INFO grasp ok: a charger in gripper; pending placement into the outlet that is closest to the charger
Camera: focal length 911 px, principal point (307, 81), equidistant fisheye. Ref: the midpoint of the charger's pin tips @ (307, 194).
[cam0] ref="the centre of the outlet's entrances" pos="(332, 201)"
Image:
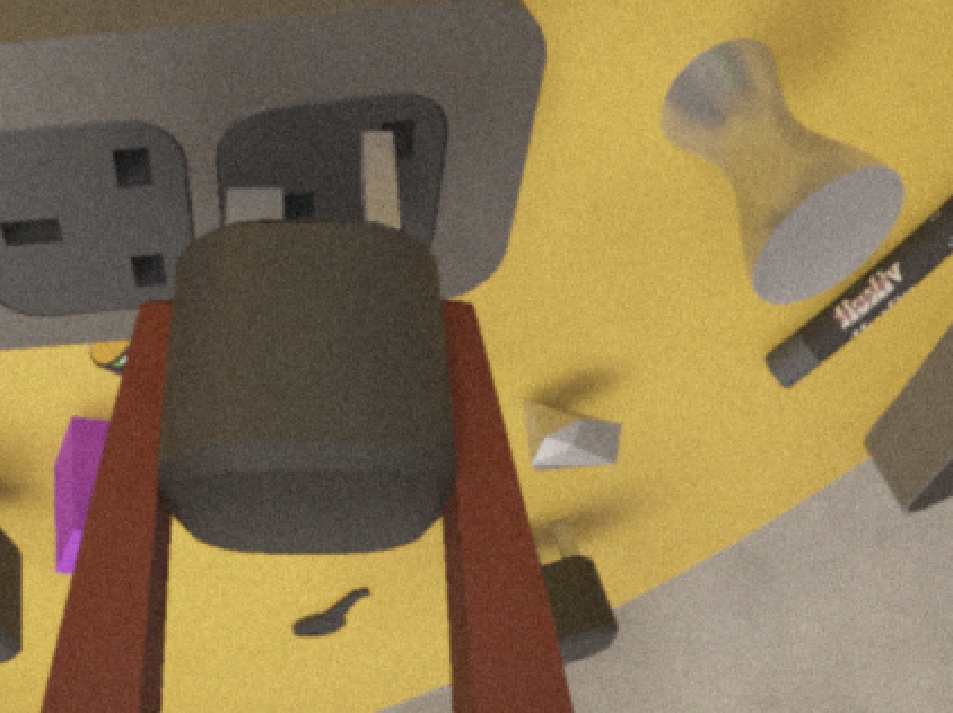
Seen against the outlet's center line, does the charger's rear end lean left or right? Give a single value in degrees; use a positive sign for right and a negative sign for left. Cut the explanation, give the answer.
-11
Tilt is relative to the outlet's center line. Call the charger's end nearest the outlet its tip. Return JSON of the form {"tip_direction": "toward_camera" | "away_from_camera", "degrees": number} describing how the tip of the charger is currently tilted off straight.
{"tip_direction": "toward_camera", "degrees": 7}
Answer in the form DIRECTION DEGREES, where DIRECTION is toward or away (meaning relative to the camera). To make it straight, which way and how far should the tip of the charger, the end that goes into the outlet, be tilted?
away 7
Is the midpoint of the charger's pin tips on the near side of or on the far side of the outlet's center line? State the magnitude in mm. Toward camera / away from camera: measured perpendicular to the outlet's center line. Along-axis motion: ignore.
6.5 mm to the near side
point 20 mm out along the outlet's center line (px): (360, 299)
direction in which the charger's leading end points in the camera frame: [0.00, -0.70, 0.71]
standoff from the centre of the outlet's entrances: 3.5 mm
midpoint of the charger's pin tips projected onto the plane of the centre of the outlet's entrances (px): (303, 178)
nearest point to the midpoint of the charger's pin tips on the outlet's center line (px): (337, 217)
